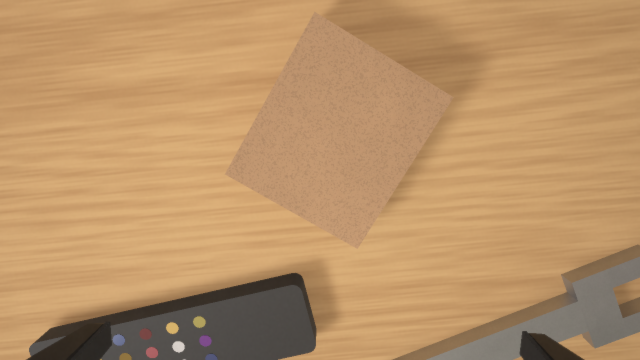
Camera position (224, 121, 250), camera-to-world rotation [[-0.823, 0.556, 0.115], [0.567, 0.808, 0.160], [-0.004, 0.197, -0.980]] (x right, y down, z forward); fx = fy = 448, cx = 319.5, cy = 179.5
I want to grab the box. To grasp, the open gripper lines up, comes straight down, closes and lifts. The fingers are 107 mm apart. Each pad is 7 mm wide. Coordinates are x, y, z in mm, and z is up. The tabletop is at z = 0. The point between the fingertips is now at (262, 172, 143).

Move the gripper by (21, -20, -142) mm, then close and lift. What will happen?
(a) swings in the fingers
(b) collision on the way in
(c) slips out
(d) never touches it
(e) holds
b
